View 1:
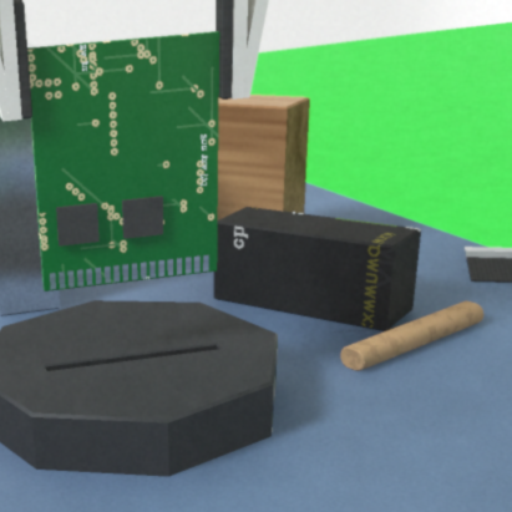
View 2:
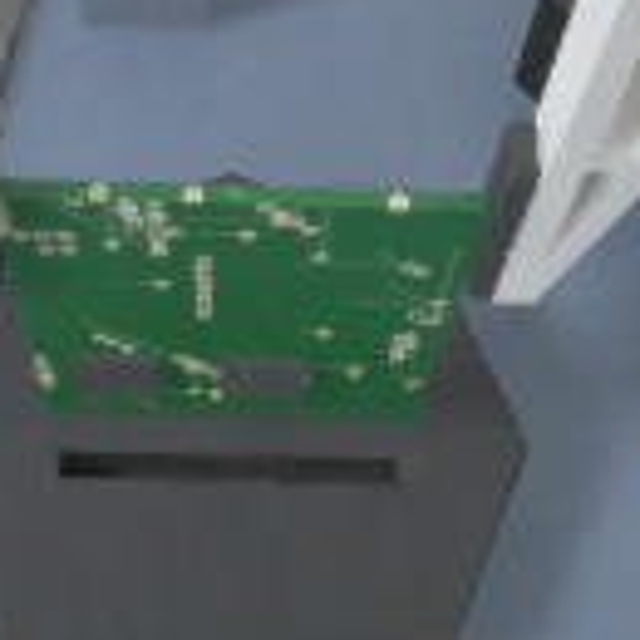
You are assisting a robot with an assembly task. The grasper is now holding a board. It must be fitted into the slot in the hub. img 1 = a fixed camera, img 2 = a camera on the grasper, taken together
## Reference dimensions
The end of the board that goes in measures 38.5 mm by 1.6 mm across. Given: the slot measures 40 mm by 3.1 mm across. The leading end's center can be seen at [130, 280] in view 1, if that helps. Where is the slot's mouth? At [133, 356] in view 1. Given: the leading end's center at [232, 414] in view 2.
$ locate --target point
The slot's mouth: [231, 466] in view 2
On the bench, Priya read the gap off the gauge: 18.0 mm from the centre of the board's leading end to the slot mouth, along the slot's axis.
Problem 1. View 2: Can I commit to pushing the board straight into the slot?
Yes. It's lined up and straight, so guide it straight in.
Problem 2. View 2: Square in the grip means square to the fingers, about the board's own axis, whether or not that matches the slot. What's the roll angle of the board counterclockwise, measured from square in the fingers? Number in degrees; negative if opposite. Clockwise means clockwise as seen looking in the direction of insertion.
0
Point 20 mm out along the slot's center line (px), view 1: [130, 271]
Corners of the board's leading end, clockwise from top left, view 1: [43, 289], [214, 269], [216, 271], [44, 291]
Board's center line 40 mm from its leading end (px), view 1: [124, 88]
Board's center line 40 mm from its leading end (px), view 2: [237, 246]
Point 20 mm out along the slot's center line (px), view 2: [232, 407]
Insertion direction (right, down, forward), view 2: [-0.05, 0.42, 0.91]
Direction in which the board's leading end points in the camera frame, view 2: [-0.05, 0.42, 0.91]
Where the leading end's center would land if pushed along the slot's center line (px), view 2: [231, 466]
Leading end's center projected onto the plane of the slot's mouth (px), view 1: [133, 356]
